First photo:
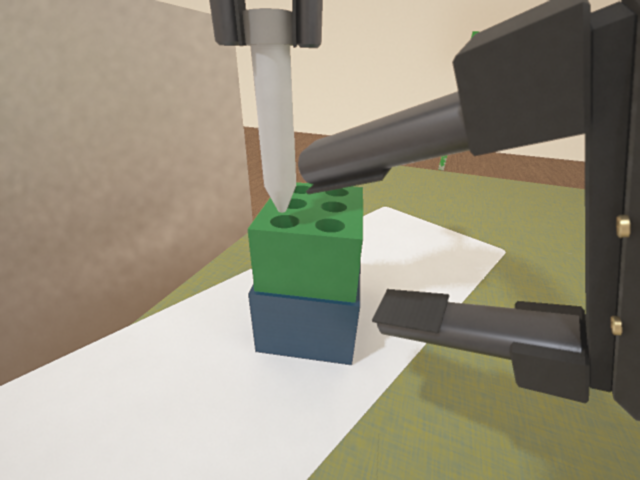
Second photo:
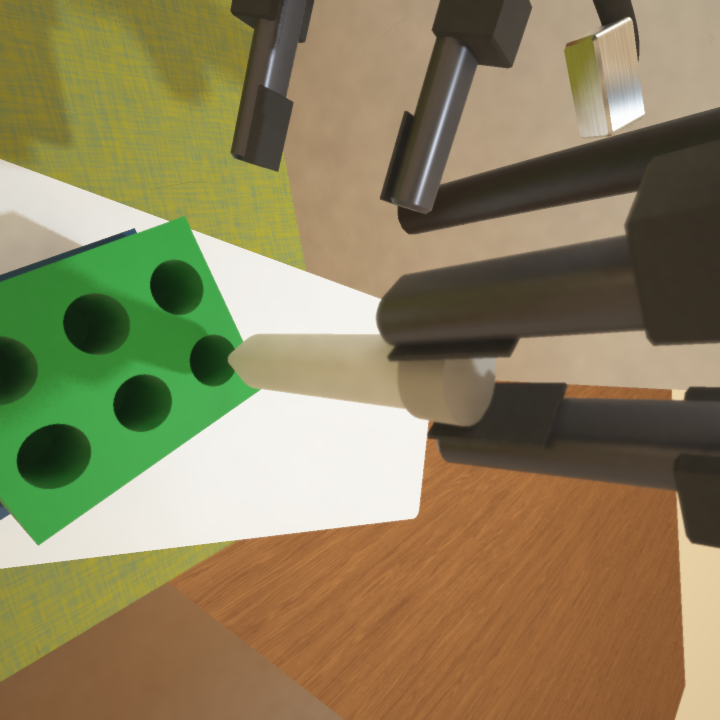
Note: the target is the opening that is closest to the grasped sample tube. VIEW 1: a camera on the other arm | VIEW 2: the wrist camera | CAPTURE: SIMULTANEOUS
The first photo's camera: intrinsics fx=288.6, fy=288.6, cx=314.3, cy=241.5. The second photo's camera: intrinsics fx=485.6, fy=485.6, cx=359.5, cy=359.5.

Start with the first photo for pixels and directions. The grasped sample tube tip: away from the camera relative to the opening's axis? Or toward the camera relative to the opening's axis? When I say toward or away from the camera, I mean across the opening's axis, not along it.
Toward

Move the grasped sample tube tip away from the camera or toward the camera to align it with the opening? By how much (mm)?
Away, 2.9 mm

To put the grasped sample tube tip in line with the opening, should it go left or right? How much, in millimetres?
Right, 1.8 mm

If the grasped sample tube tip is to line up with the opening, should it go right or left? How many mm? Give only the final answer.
Right, 1.8 mm
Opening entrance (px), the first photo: [285, 221]
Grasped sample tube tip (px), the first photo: [282, 210]
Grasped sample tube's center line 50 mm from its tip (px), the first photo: [277, 139]
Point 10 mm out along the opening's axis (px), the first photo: [284, 209]
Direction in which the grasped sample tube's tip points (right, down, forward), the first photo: [0.01, 0.86, 0.52]
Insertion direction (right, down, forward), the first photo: [-0.02, 0.86, 0.51]
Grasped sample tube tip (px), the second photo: [233, 359]
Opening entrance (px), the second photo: [214, 360]
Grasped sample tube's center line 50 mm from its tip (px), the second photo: [310, 364]
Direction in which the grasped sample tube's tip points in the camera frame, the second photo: [-0.73, -0.04, 0.69]
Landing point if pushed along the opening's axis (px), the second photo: [221, 358]
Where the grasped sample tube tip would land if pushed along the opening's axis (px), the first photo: [282, 223]

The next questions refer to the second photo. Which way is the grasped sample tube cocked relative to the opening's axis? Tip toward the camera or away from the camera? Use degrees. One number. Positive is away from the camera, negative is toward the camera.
-1

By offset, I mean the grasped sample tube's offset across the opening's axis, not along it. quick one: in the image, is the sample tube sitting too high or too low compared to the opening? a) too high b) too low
a

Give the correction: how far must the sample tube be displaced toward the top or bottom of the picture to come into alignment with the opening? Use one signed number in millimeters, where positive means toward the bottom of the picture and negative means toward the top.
+0.8 mm

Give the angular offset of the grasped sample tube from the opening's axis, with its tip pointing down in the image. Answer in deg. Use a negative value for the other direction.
-1
